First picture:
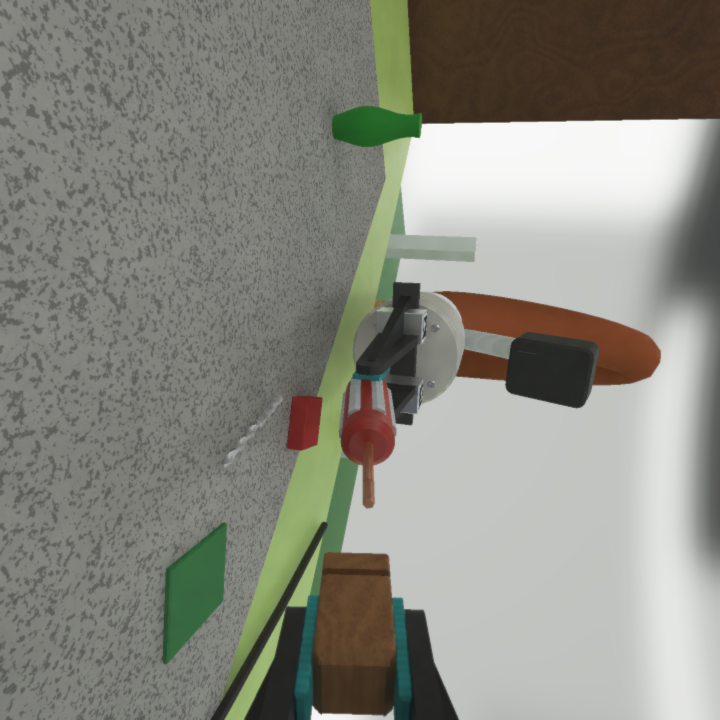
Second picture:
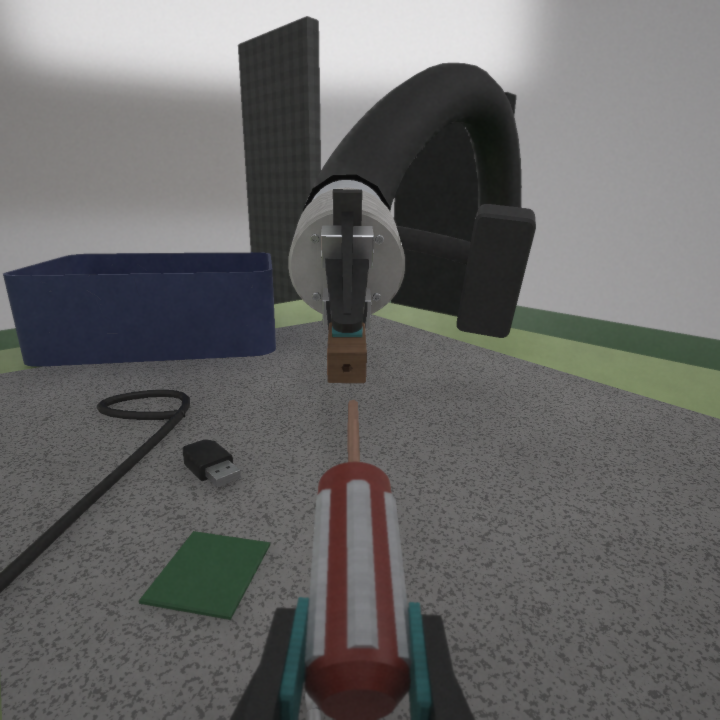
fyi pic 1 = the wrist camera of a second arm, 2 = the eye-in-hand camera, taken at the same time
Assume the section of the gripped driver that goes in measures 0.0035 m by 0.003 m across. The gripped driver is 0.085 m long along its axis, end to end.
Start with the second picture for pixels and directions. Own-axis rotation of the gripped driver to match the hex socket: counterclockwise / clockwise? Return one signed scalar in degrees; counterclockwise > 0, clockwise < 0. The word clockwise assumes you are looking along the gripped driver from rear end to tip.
-18
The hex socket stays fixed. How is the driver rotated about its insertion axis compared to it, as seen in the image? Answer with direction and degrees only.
counterclockwise 18 degrees
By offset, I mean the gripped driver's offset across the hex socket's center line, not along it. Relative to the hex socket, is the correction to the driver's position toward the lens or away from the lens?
Away from the lens
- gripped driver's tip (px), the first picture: [368, 504]
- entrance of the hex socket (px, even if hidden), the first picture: [356, 579]
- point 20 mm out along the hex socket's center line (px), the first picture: [357, 522]
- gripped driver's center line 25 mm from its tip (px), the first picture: [368, 457]
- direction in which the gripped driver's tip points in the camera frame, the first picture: [-0.01, 0.30, -0.95]
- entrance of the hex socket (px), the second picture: [346, 368]
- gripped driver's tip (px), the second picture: [352, 403]
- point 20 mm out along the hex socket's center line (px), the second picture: [346, 400]
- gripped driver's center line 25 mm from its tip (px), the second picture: [353, 457]
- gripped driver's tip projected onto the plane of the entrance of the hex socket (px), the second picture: [352, 361]
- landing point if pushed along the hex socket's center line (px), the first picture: [369, 572]
